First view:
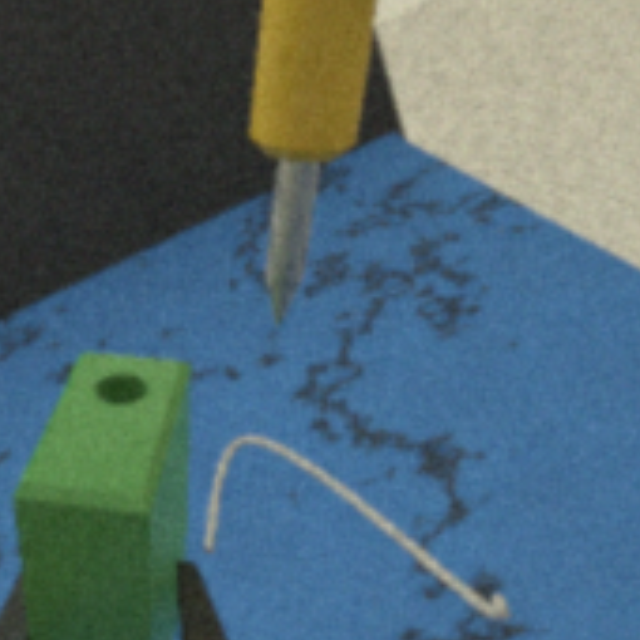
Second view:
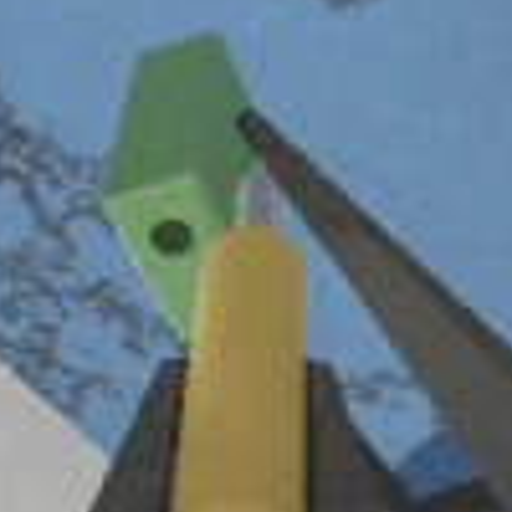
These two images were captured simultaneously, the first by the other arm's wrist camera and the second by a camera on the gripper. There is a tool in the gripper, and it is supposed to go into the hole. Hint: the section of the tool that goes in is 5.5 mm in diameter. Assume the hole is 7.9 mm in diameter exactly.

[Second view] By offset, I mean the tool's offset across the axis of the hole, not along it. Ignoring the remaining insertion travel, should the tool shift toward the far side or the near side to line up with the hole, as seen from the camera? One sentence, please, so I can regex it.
It should shift toward the far side.

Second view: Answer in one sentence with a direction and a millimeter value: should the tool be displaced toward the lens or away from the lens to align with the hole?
It should be displaced 21.8 mm away from the lens.

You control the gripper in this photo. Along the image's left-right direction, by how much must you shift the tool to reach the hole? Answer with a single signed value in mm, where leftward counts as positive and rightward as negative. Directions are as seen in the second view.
+12.4 mm

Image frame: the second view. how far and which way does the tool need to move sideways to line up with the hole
12.4 mm left

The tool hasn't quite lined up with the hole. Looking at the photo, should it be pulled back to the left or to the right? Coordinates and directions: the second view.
It should be pulled back to the left.

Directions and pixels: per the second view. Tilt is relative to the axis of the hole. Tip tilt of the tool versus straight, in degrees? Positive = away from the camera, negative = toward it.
+4°

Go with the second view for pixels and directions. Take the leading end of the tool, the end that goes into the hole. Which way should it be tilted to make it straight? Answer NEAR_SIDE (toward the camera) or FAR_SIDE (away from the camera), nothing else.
NEAR_SIDE
